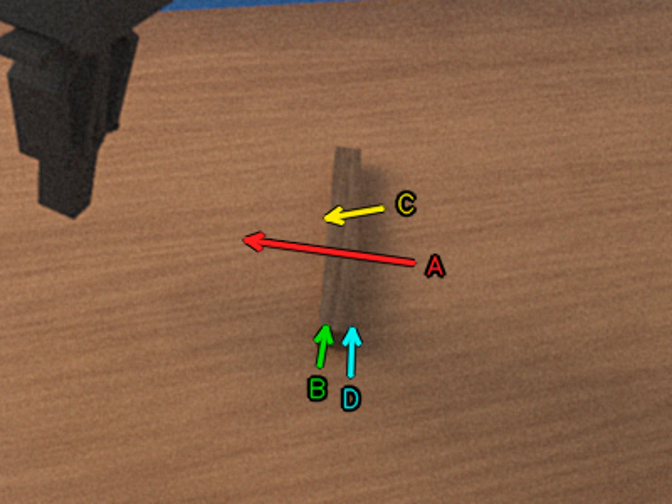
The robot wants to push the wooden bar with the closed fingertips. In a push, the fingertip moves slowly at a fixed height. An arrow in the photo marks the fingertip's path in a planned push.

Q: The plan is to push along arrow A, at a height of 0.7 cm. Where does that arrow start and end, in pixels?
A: From (413, 263) to (247, 240)

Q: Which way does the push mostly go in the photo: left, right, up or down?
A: left

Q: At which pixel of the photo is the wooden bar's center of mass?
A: (342, 233)

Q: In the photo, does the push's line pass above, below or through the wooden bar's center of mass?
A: Below it

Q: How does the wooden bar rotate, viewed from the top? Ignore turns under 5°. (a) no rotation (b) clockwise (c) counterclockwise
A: b
